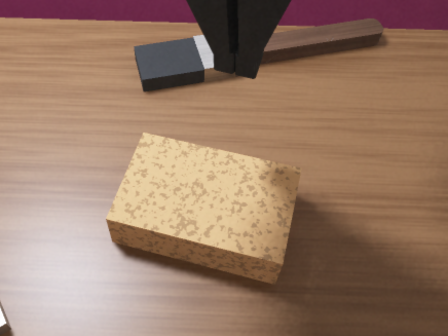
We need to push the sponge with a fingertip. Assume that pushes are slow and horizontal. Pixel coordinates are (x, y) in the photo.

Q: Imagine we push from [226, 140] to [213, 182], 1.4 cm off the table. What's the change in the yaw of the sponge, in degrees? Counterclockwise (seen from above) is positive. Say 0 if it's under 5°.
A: 0
